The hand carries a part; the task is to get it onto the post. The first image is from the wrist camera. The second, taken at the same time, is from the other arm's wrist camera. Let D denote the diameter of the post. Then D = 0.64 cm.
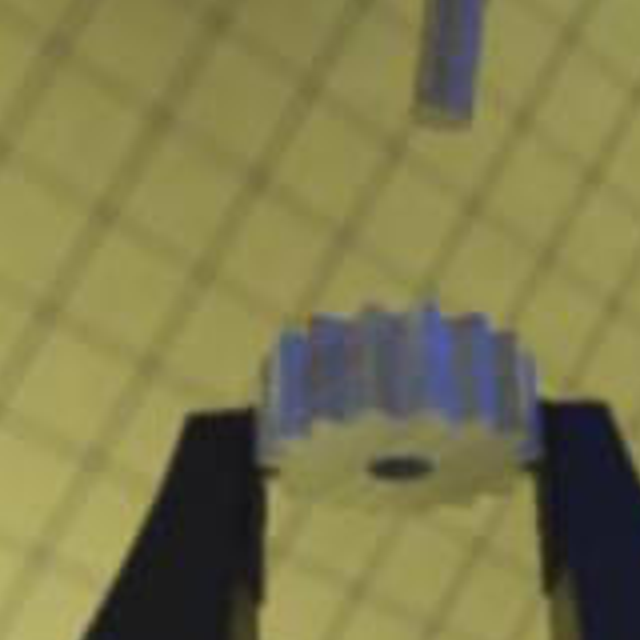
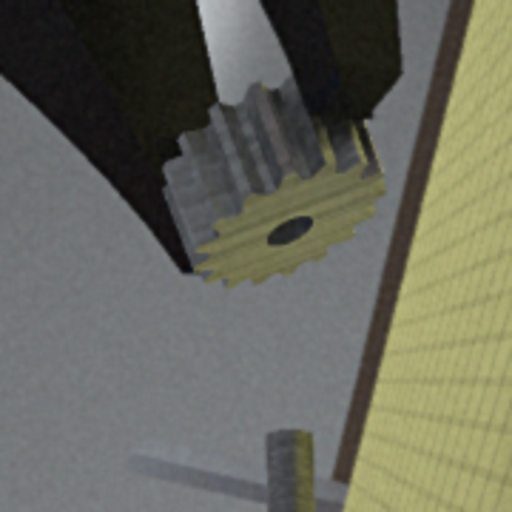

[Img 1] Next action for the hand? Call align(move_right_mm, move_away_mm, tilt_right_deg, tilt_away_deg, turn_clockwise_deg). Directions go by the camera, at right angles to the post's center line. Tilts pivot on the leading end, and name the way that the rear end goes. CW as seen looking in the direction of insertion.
align(1.3, 0.0, -8, 19, 0)
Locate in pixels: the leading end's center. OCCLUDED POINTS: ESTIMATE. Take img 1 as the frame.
(397, 371)
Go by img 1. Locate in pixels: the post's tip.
(441, 119)
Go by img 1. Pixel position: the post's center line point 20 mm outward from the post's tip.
(418, 311)
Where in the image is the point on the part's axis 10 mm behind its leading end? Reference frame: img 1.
(400, 463)
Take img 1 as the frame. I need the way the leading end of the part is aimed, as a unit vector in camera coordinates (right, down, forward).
[-0.04, -0.92, 0.40]
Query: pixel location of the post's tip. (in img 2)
(289, 436)
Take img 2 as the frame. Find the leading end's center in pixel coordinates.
(289, 231)
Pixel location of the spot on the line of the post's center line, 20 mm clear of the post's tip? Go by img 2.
(285, 284)
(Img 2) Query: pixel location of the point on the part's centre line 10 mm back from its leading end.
(261, 156)
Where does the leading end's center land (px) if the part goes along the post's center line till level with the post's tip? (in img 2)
(294, 433)
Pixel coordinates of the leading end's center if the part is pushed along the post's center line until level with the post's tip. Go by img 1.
(428, 118)
